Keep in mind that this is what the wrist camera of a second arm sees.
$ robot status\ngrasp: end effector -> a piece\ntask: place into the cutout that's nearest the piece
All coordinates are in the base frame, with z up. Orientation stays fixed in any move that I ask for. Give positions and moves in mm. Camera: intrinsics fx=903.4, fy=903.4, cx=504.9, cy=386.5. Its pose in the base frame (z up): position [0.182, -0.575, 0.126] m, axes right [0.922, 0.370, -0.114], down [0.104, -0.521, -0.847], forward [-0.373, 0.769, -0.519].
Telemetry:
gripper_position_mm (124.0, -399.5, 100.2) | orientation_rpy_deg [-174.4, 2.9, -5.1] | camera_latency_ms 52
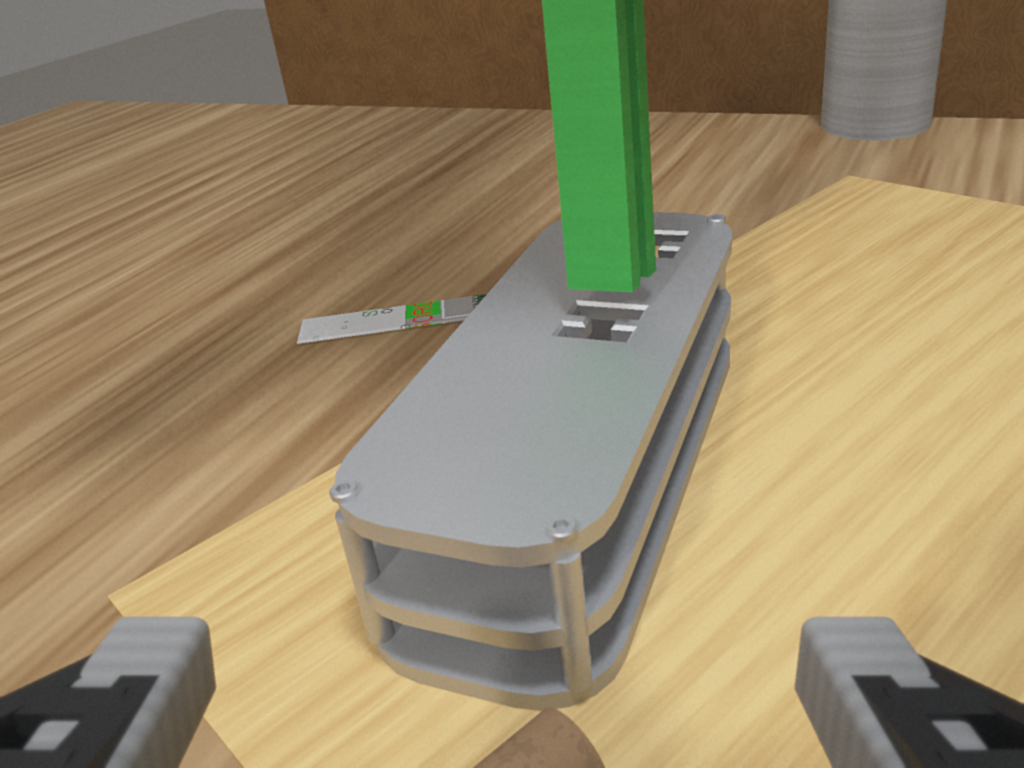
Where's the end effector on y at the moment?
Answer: -399.5 mm
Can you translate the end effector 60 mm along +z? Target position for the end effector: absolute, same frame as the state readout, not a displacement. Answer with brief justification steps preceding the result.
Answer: Now at (124.0, -399.5, 100.2)
Move by (0.0, 0.0, 60.0)
x: 124.0 + 0.0 = 124.0
y: -399.5 + 0.0 = -399.5
z: 100.2 + 60.0 = 160.2
Answer: (124.0, -399.5, 160.2)
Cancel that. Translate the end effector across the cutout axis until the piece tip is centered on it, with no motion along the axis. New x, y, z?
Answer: (122.8, -405.7, 100.2)
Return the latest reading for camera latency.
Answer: 52 ms
